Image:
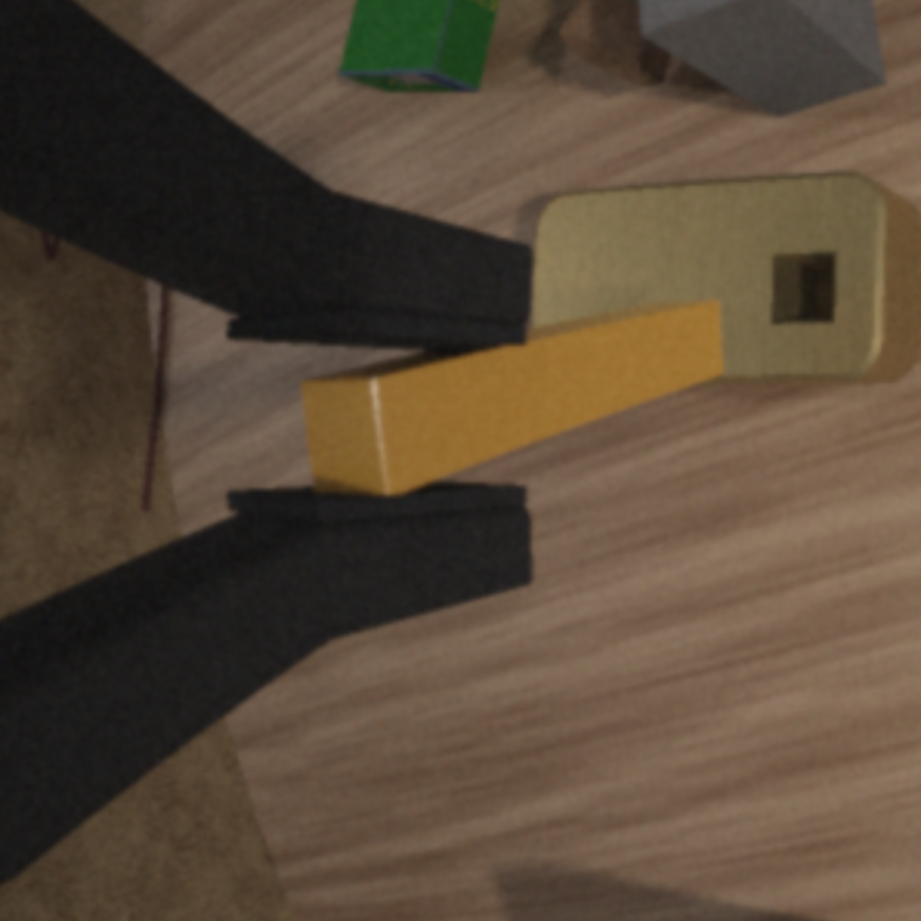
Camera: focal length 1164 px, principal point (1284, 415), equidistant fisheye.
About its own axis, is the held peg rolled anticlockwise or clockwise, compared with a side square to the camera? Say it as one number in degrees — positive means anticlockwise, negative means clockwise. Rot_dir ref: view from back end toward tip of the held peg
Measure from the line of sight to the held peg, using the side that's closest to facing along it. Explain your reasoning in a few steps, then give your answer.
Across its tip, its midline runs from (688, 301) to (692, 373)
Square to the camera, that would run from (682, 301) to (698, 373)
So it's rolled about 11° clockwise
=> -11

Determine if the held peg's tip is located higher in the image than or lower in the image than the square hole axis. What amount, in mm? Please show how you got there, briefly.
Tip at (690, 337), square hole at (803, 287)
Gap along the axis ≈ 29.8 mm
Pushed straight in, it lands at (768, 348)
Its miss has a component of 65.8 px toward the bottom of the picture
Scale that way ≈ 5.68 px/mm
Offset = 65.8 / 5.68 = 11.6 mm
=> 11.6 mm lower

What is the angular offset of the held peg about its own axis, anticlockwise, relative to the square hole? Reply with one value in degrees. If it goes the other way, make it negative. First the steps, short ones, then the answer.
Across its tip, its midline runs from (688, 301) to (692, 373)
Matched to the square hole, that would run from (688, 301) to (692, 373)
So it's rolled about 0°
=> 0

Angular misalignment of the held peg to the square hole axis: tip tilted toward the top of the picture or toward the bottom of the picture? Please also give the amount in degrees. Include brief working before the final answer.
Tip at (690, 337)
50 mm back along its center line: (502, 390)
If it were straight, that would be at (496, 311)
The difference has a component of 75.7 px toward the bottom of the picture
At about 8.69 px/mm, that's 75.7 / 8.69 = 8.7 mm
Its back end leans asin(8.7 / 50) = 10° that way, so its tip points toward the top of the picture
=> 10° up

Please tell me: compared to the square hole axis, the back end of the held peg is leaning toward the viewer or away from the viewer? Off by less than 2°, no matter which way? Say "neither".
Toward

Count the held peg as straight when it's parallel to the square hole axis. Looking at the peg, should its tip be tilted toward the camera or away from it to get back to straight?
toward

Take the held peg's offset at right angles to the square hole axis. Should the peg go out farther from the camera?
No

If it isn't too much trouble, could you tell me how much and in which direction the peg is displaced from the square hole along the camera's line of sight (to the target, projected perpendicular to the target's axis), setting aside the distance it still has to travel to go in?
4.5 mm away from the camera

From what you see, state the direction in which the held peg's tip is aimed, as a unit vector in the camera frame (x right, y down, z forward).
[-0.02, -0.18, 0.98]

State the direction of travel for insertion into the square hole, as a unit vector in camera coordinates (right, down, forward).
[-0.01, 0.00, 1.00]
